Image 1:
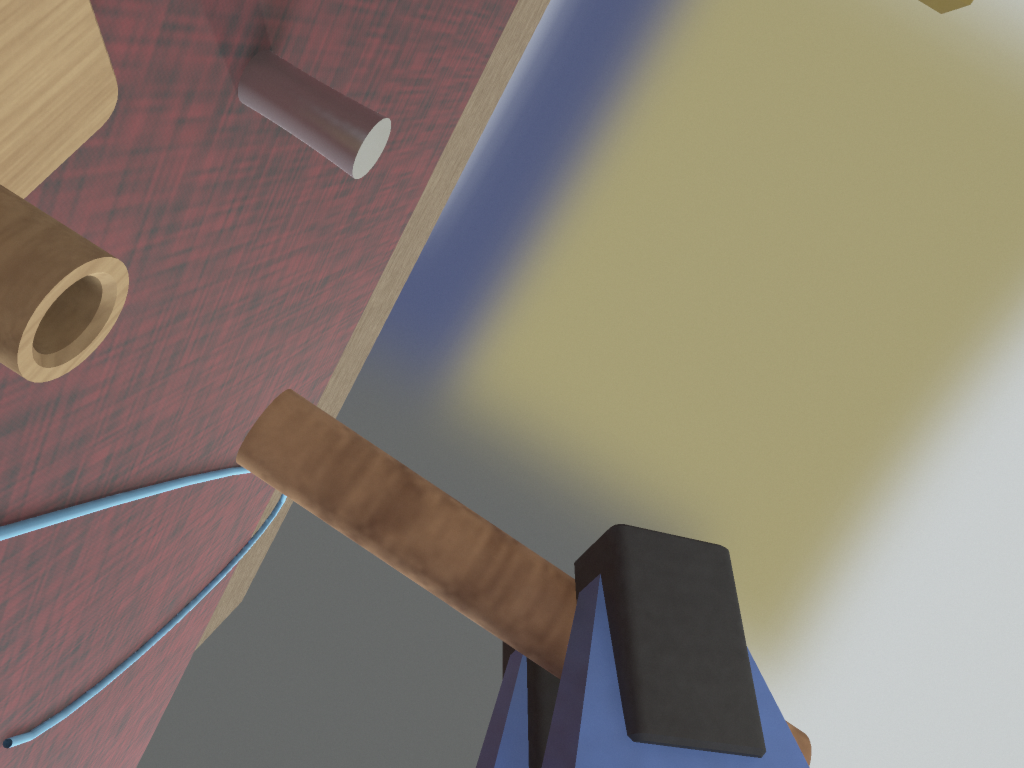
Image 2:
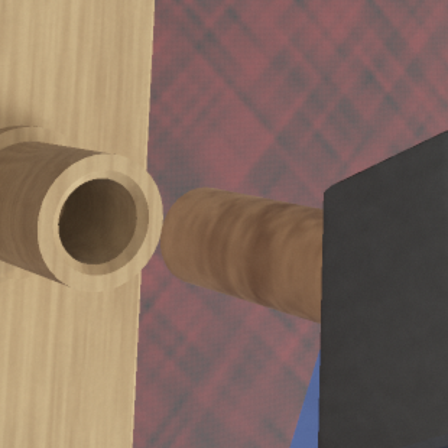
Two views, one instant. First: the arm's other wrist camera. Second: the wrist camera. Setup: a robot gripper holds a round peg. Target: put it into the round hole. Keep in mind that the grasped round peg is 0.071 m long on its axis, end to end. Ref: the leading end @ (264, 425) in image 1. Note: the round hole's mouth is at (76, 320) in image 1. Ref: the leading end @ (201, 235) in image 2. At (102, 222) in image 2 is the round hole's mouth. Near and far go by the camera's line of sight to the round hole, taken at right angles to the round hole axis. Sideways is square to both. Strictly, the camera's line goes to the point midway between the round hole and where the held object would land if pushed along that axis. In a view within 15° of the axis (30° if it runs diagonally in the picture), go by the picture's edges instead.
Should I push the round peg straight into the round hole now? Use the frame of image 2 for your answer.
Not yet. Tilt the round peg's tail end 3° nearer to the camera, pivoting on its leading end. Move the round peg 1.4 mm toward the bottom of the picture. Then slide it straight in.
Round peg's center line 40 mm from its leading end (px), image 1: (558, 622)
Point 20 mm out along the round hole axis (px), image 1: (224, 414)
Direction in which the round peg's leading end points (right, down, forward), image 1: [-0.83, -0.56, 0.00]
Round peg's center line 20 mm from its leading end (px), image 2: (313, 263)
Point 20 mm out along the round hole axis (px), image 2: (180, 243)
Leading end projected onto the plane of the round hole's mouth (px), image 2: (103, 210)
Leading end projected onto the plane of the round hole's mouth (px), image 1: (85, 311)
